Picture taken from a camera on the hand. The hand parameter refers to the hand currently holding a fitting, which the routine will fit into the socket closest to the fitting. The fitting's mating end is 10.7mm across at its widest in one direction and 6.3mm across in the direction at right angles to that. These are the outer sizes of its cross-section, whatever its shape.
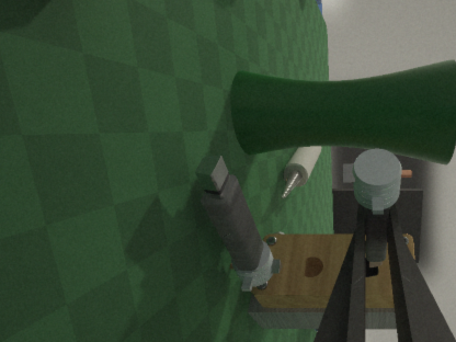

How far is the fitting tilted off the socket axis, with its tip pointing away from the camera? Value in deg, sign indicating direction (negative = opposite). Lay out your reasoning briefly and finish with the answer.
If it were straight, the fitting would be seen about 28° from end-on
It's seen about 28° from end-on
Its tail end leans 28 - 28 = 0°
So: 0
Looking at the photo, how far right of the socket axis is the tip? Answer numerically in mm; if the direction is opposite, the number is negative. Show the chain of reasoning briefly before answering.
Tip at (375, 258), socket at (371, 267)
Gap along the axis ≈ 10.9 mm
Pushed straight in, it lands at (375, 268)
Its miss has a component of 3.9 px right
Scale that way ≈ 1.89 px/mm
Offset = 3.9 / 1.89 = 2.1 mm
So: +2.1
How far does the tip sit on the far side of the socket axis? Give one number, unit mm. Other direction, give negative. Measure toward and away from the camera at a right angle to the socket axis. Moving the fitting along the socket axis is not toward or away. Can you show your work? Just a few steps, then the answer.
Tip at (375, 258), socket at (371, 267)
Gap along the axis ≈ 10.9 mm
Pushed straight in, it lands at (375, 268)
Its miss has a component of 1.2 px toward the camera
Scale that way ≈ 1.71 px/mm
Offset = 1.2 / 1.71 = 0.7 mm
So: -0.7
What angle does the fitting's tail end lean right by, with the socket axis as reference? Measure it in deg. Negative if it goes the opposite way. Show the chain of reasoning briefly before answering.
Tip at (375, 258)
50 mm back along its center line: (376, 194)
If it were straight, that would be at (376, 194)
The difference has a component of 0.0 px right
At about 2.65 px/mm, that's 0.0 / 2.65 = 0.0 mm
Its tail end leans asin(0.0 / 50) = 0° that way
So: 0
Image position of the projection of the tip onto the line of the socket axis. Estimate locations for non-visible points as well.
(371, 257)
